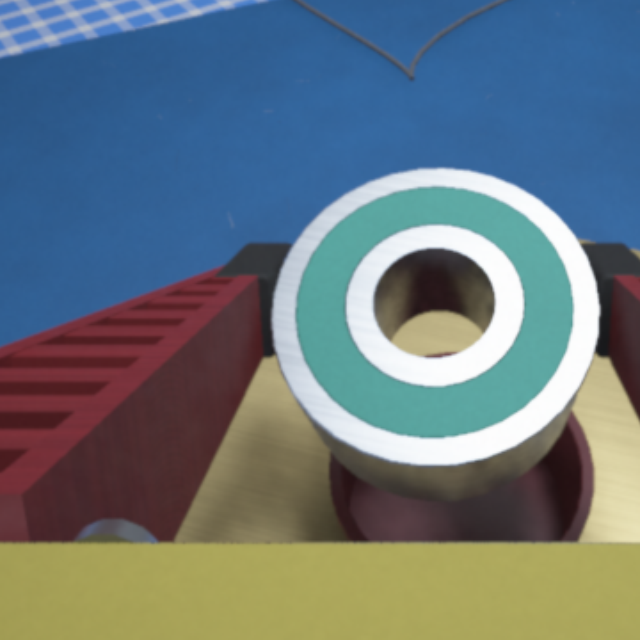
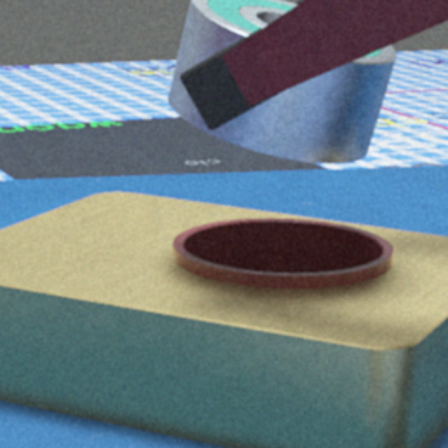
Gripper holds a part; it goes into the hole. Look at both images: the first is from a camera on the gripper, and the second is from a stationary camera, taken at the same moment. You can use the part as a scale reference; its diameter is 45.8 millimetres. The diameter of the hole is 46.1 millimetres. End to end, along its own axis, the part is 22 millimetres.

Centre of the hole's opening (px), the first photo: (461, 460)
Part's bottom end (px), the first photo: (439, 359)
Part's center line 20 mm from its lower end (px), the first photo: (434, 307)
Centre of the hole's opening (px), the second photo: (283, 244)
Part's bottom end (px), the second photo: (268, 123)
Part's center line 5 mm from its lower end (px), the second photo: (274, 101)
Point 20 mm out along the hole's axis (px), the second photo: (286, 158)
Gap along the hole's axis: 28.7 mm
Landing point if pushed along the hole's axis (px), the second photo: (265, 249)
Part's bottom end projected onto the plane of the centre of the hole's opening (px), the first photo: (435, 444)
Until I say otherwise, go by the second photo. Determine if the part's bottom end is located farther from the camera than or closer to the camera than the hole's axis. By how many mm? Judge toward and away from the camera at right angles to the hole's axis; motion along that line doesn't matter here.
Closer, 4.5 mm
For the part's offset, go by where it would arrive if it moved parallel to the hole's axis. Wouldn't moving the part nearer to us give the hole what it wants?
No
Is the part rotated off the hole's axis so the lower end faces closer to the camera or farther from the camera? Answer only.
Farther
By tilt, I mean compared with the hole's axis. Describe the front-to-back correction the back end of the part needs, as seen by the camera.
Leaning away from the camera
